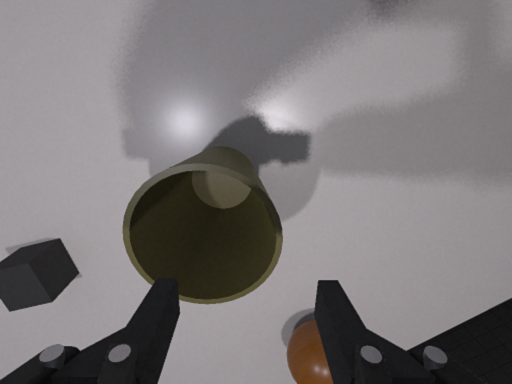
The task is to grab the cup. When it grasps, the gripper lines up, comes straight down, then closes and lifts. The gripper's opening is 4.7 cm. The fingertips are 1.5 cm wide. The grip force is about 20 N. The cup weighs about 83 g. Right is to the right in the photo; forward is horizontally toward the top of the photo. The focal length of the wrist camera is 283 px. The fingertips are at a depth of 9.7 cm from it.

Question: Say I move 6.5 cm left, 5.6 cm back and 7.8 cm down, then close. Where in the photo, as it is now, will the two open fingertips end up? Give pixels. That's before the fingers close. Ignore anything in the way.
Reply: (117, 285) and (188, 286)

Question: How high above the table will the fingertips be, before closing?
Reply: 8.4 cm

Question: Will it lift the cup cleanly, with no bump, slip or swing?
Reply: No
